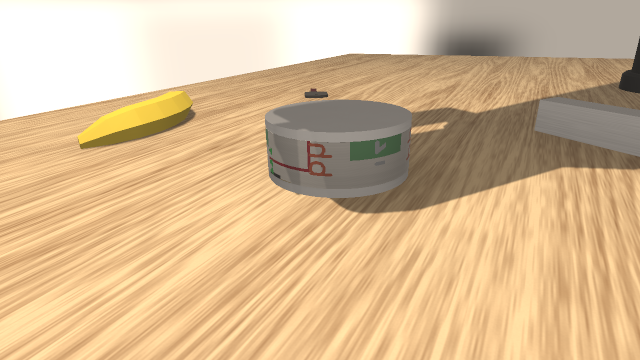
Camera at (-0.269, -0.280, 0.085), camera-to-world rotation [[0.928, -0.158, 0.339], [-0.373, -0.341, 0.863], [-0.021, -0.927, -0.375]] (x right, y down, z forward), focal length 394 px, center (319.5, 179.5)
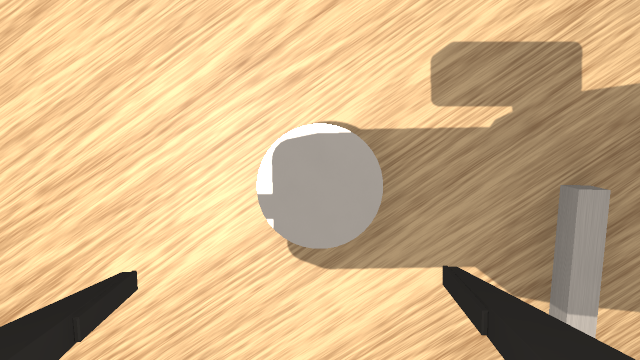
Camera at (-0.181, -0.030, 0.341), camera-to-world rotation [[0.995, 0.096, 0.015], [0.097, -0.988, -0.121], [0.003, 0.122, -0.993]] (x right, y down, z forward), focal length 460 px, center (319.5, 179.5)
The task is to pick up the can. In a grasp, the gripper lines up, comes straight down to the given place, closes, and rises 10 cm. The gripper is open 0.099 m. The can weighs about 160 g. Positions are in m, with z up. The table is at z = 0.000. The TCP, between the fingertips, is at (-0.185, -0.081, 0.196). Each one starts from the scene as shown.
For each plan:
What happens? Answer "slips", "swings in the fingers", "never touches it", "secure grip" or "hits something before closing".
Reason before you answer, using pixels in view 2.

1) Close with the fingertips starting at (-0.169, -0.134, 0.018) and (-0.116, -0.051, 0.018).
Open fingertips: (320, 268) and (407, 161)
Their height above the table: 0.018 m
Way in: clear.
The fingers overlap it by 0.017 m from their tips.
They meet a corner or a slope.
That's too steep for friction to hold.
Answer: slips

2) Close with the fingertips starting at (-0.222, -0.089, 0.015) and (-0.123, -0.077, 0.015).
Open fingertips: (253, 199) and (391, 197)
Their height above the table: 0.015 m
Way in: clear.
The fingers overlap it by 0.020 m from their tips.
Width at the pads: 0.082 m
Once gripped, the pads press on it about 10° from head-on.
Weight: about 160 g
Center of mass: (319, 183), 0.011 m horizontally from the middle of where it's gripped
The pads can hold that.
Answer: secure grip

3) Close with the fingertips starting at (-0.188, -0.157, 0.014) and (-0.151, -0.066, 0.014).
Open fingertips: (291, 295) and (355, 176)
Their height above the table: 0.014 m
Way in: a finger hits the can at (354, 176).
Answer: hits something before closing

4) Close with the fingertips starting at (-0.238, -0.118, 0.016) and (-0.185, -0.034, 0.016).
Open fingertips: (227, 237) and (311, 128)
Their height above the table: 0.016 m
Way in: a finger hits the can at (309, 124).
Answer: hits something before closing

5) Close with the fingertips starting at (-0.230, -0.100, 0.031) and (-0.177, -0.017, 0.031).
Open fingertips: (236, 218) and (326, 104)
Their height above the table: 0.031 m
Way in: clear.
The fingers overlap it by 0.004 m from their tips.
They meet a corner or a slope.
That's too steep for friction to hold.
Answer: slips
